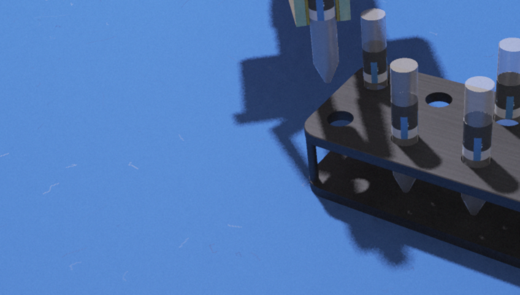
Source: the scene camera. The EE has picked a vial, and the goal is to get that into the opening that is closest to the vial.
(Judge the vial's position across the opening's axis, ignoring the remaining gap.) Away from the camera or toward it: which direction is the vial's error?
Away from the camera.
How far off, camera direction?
2.5 mm too far from the camera.
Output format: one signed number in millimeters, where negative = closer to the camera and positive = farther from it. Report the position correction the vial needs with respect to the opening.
-2.5
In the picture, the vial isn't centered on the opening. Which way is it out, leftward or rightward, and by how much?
Leftward, 5.0 mm
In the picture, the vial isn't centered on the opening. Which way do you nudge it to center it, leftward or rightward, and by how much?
Rightward, 5.0 mm
